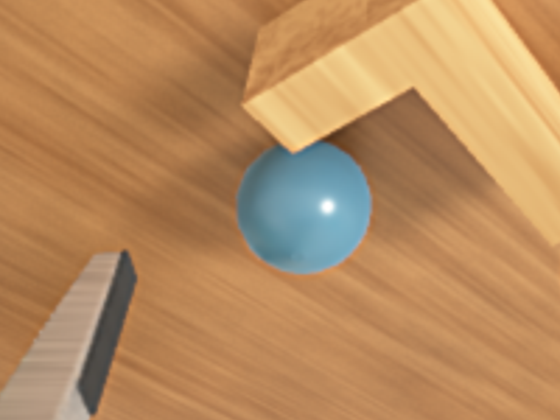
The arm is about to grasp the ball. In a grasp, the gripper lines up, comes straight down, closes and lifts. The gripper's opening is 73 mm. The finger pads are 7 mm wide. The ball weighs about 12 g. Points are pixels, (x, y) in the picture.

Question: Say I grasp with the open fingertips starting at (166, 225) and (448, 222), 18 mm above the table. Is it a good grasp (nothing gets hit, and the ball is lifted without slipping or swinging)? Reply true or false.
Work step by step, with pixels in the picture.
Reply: Way in: clear.
The fingers overlap it by 16 mm from their tips.
Width at the pads: 33 mm
Once gripped, the pads press on it about 15° from head-on.
Weight: about 12 g
Center of mass: (303, 205), 6 mm horizontally from the middle of where it's gripped
The pads can hold that.
Answer: true
